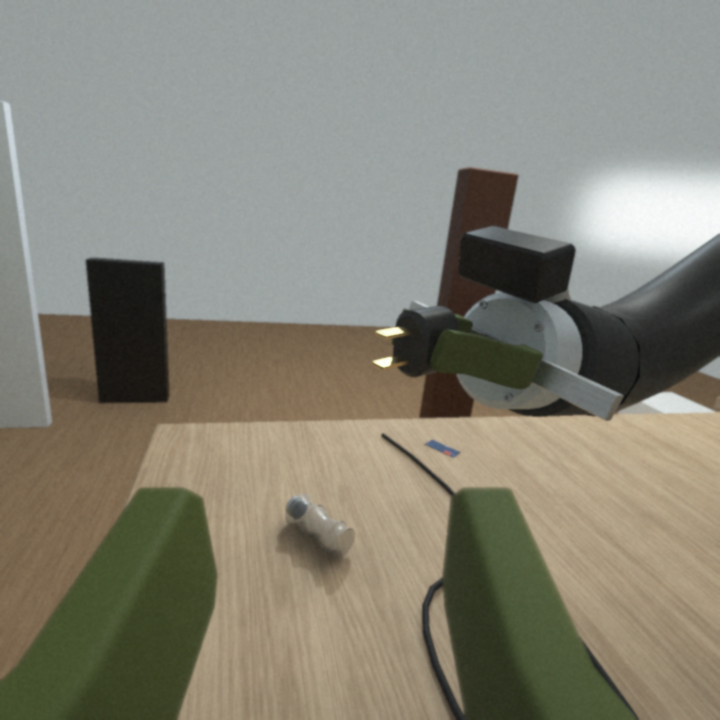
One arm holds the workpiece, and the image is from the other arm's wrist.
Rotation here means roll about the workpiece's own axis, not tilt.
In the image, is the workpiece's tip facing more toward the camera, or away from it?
Toward

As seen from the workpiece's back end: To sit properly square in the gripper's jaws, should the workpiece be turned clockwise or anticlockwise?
Anticlockwise

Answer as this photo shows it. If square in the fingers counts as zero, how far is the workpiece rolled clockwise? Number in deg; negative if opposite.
-5

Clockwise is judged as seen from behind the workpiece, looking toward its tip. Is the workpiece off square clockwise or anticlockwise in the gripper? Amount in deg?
Clockwise, 5°
